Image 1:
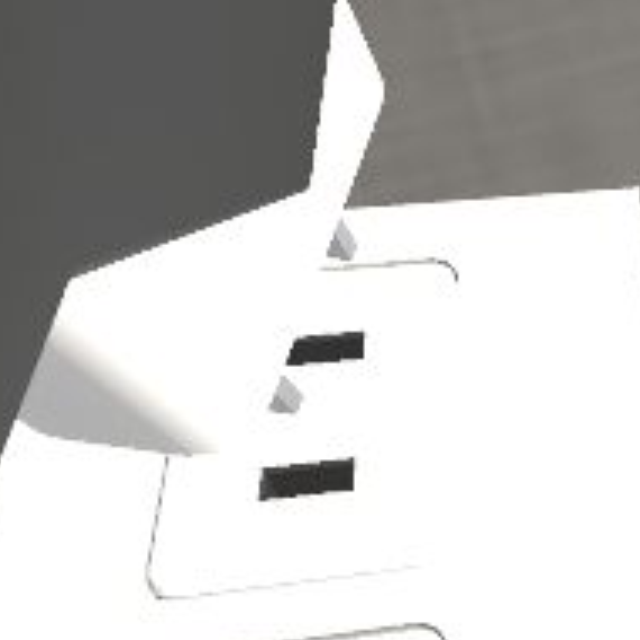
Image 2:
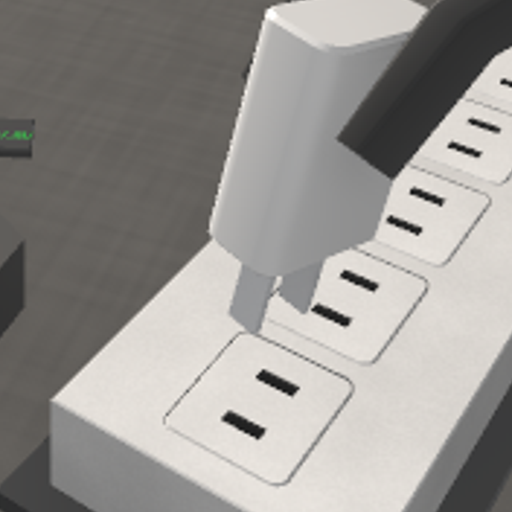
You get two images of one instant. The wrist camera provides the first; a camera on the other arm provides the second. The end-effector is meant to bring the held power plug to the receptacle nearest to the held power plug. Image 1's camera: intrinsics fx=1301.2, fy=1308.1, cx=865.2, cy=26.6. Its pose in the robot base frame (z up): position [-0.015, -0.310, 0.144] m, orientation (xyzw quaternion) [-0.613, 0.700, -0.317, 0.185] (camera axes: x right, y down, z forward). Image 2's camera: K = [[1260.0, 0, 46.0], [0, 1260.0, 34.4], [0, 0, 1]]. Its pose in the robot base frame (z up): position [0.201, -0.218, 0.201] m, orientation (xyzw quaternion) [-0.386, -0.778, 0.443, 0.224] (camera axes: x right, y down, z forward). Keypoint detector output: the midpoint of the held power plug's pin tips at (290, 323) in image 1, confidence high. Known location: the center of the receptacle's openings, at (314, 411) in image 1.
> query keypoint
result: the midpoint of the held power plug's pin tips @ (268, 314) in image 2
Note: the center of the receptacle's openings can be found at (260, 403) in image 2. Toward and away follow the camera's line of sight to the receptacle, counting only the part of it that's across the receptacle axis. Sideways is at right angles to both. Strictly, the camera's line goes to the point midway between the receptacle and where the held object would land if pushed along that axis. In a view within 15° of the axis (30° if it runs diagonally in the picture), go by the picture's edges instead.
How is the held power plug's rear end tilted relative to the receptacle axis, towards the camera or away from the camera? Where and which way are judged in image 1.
towards
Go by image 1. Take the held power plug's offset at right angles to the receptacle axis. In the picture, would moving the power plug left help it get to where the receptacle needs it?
Yes
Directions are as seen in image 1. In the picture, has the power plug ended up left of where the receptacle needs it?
No
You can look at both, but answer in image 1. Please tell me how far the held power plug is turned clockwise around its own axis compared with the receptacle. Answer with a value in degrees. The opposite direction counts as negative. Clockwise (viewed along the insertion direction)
16.1
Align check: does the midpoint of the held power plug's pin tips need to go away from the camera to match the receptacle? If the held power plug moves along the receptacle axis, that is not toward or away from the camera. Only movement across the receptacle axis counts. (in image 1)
yes
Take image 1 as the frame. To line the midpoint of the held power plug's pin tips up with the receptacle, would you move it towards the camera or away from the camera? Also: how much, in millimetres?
2 mm away
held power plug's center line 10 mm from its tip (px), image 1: (251, 273)
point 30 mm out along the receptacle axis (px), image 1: (241, 227)
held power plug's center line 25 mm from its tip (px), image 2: (303, 197)
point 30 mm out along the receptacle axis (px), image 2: (277, 277)
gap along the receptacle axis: 19 mm
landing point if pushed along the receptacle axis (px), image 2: (258, 392)
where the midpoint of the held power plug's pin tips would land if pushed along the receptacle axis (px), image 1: (331, 430)
